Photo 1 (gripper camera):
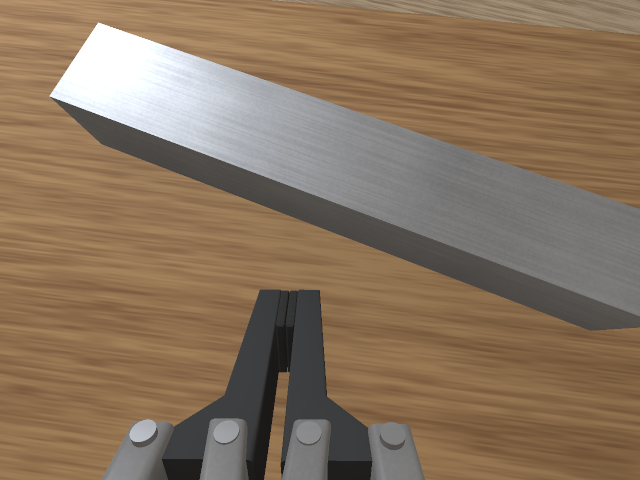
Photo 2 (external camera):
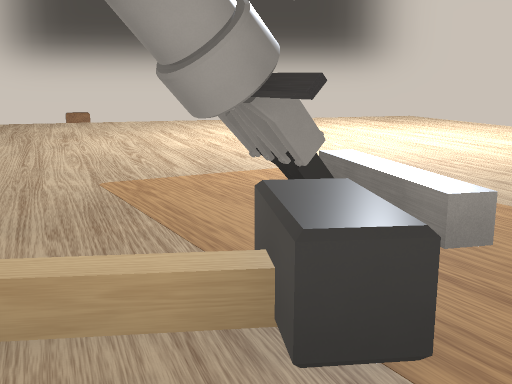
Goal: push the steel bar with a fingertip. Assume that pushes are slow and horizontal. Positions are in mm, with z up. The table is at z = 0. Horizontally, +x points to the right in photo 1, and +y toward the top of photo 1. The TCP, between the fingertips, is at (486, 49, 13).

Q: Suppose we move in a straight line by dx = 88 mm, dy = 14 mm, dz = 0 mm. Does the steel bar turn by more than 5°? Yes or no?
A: Yes

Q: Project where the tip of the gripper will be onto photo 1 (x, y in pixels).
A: (577, 267)

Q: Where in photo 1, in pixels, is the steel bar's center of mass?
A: (346, 177)

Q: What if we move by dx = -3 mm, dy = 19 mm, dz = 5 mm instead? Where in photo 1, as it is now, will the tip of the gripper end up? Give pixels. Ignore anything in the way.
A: (279, 248)

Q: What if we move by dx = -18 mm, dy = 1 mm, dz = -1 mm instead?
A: (231, 309)

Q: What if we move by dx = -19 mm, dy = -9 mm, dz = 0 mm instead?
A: (226, 343)
